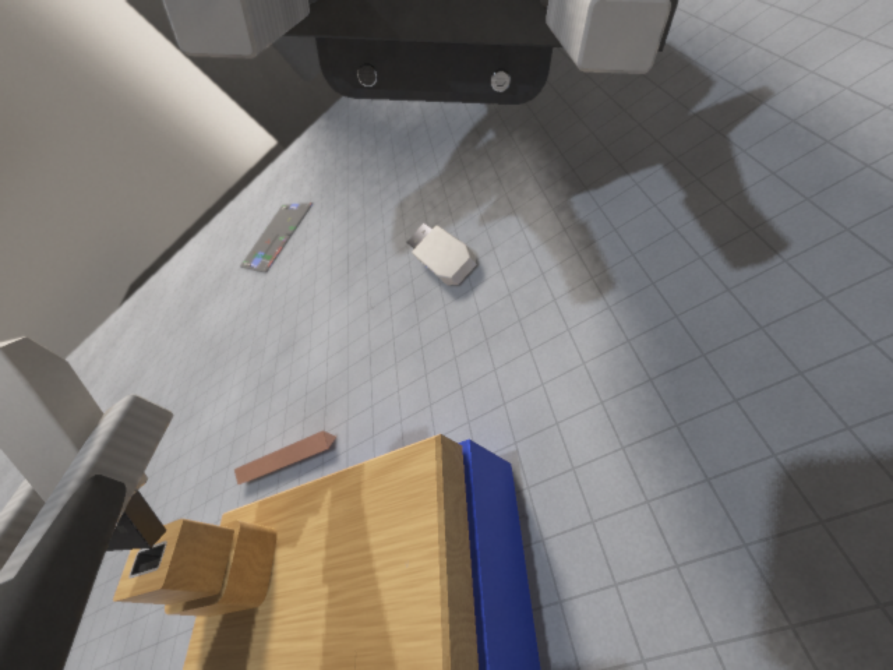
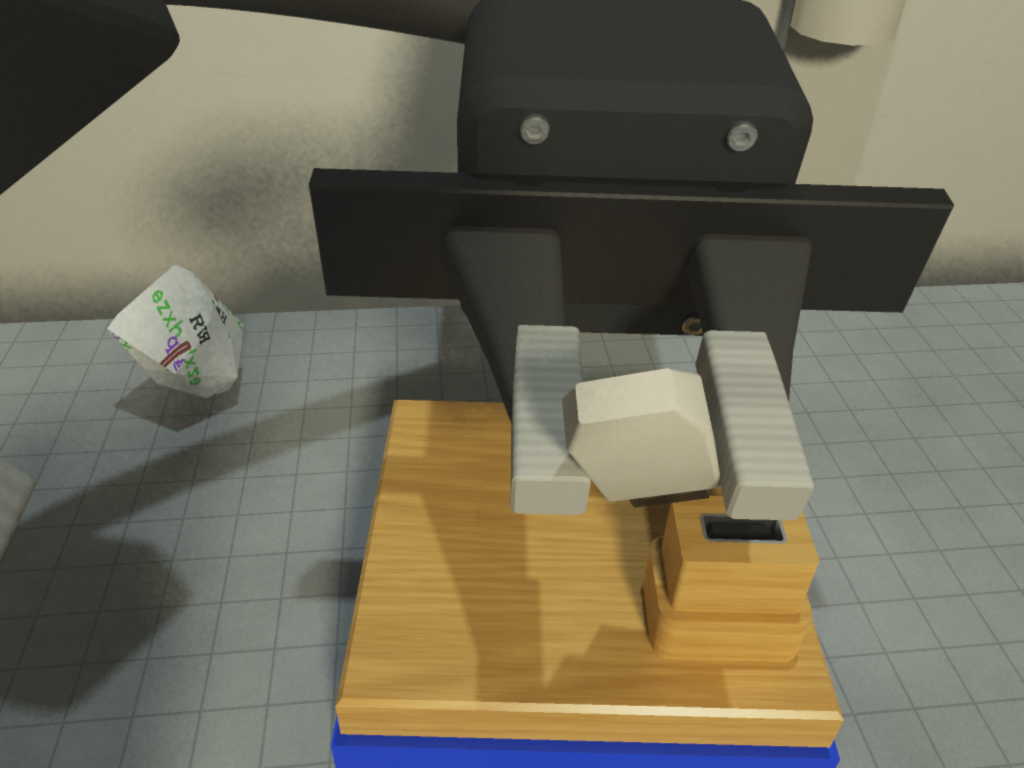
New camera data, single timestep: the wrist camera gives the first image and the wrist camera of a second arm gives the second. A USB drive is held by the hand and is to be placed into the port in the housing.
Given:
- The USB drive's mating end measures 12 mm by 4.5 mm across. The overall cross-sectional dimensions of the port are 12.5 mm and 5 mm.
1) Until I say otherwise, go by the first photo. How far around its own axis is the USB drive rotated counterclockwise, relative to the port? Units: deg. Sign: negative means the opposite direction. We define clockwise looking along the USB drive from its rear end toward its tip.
1
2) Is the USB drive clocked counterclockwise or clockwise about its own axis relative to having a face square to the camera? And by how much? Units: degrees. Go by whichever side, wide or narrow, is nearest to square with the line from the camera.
Counterclockwise, 30°
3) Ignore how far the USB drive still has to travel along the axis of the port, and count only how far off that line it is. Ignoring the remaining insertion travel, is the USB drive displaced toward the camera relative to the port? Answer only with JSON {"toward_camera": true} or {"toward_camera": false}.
{"toward_camera": true}
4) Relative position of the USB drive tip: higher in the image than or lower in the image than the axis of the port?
Higher
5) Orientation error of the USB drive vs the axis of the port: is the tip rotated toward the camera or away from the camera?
Away
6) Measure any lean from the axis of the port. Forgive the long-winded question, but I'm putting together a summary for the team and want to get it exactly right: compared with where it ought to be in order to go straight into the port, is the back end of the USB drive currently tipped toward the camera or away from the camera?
Toward
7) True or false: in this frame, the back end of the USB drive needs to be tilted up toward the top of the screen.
False
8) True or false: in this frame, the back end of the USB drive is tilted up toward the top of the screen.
True
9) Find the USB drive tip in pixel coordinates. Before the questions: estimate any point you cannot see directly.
[136, 541]
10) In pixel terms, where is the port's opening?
[147, 559]
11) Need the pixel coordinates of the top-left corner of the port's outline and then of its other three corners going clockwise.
[138, 552], [166, 543], [158, 567], [130, 576]
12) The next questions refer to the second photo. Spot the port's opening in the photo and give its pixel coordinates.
[742, 528]
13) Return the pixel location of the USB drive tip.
[669, 489]
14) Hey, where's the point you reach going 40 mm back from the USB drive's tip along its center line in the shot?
[631, 410]
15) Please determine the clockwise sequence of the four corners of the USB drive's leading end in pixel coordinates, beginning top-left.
[630, 480], [705, 470], [709, 498], [633, 508]
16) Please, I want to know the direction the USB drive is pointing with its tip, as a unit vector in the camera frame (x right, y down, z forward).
[0.28, 0.34, 0.90]
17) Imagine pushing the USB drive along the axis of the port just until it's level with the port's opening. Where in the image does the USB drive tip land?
[661, 527]
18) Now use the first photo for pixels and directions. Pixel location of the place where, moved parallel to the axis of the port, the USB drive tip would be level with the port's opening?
[180, 548]
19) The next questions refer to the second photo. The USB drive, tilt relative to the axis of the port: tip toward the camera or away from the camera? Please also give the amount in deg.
Away, 34°
